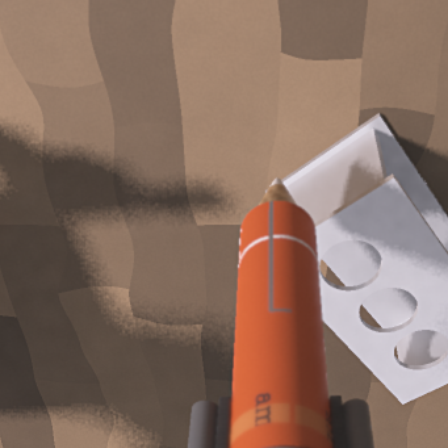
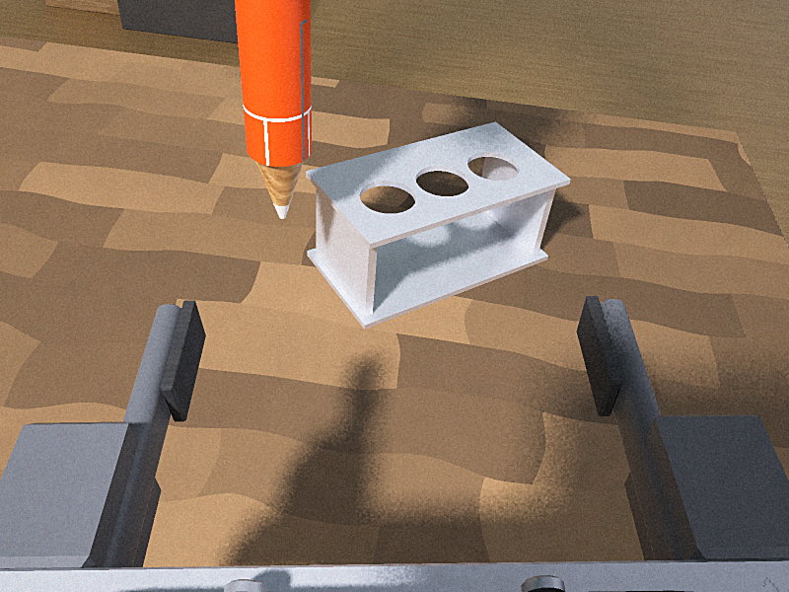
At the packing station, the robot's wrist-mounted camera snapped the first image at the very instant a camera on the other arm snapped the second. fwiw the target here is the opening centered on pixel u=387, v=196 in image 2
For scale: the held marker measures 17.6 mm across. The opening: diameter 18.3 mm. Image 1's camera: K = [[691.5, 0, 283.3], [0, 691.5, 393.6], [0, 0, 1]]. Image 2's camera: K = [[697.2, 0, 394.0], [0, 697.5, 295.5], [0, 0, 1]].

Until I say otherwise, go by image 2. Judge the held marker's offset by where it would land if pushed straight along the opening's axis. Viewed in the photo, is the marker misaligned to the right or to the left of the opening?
Left

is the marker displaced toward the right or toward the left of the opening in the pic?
toward the left

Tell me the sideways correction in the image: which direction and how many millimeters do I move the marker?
Right, 32.3 mm

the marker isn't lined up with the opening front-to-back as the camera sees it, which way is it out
forward, toward the camera

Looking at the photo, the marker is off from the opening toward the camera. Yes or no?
Yes

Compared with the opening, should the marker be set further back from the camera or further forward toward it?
Further back
